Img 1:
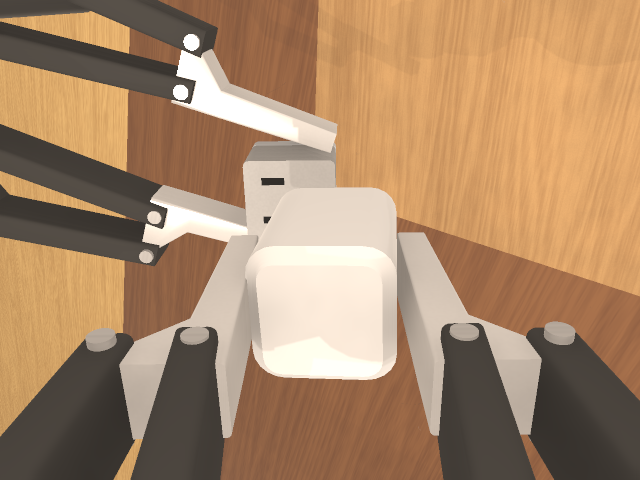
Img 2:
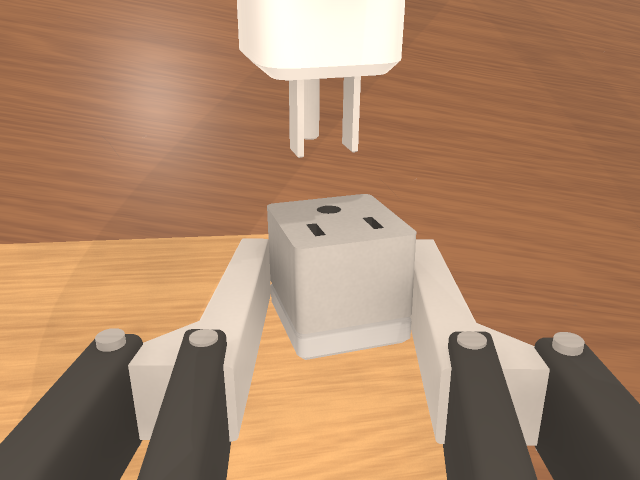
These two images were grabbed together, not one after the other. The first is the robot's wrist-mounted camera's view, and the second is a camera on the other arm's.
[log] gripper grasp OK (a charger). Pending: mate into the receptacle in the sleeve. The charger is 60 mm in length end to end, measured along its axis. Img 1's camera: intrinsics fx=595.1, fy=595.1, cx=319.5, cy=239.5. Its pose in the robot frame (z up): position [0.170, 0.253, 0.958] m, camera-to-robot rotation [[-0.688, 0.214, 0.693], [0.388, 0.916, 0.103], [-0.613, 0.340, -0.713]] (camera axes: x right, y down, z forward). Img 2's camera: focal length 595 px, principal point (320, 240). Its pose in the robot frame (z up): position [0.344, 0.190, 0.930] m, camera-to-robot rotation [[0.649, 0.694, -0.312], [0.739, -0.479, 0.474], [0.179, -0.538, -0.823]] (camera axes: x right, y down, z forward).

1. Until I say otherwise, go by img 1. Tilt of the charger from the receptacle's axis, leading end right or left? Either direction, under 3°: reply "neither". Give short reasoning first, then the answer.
Leading end at (343, 216)
50 mm back along its center line: (325, 298)
If it were straight, that would be at (344, 299)
The difference has a component of 18.5 px left
At about 4.65 px/mm, that's 18.5 / 4.65 = 4.0 mm
Its rear end leans asin(4.0 / 50) = 5° that way, so its leading end points right
=> Right
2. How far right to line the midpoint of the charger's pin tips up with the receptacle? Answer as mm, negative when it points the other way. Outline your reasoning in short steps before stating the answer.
Leading end at (343, 216), receptacle at (290, 201)
Gap along the axis ≈ 12.5 mm
Pushed straight in, it lands at (343, 201)
Its miss has a component of 53.0 px right
Scale that way ≈ 3.21 px/mm
Offset = 53.0 / 3.21 = 16.5 mm
=> -16.5
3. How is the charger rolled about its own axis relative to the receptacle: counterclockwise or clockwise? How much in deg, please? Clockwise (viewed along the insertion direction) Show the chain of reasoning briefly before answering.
Across its leading end, its midline runs from (315, 216) to (371, 216)
Matched to the receptacle, that would run from (315, 215) to (371, 217)
So it's rolled about 2° counterclockwise
=> Counterclockwise, 2°
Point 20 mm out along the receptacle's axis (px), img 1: (284, 224)
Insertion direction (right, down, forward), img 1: [0.03, -0.39, 0.92]
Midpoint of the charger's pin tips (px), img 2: (316, 144)
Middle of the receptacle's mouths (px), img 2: (337, 218)
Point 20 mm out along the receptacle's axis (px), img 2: (337, 126)
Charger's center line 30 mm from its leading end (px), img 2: (317, 8)
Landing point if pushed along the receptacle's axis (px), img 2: (317, 195)
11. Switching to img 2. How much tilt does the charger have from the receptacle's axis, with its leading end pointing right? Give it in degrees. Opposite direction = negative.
-1
